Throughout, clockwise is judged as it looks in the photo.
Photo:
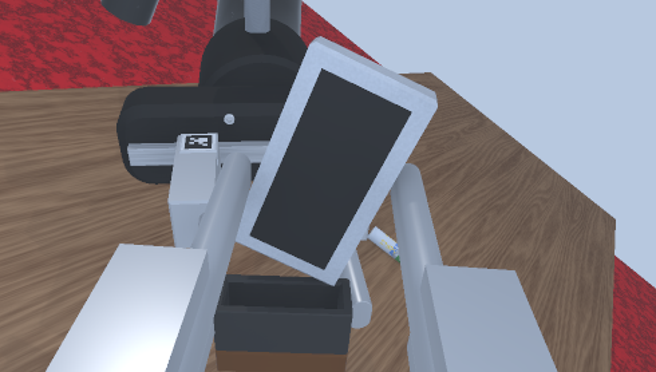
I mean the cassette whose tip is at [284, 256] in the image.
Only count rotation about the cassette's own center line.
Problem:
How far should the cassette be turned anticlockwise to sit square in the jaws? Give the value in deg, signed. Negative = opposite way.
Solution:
8
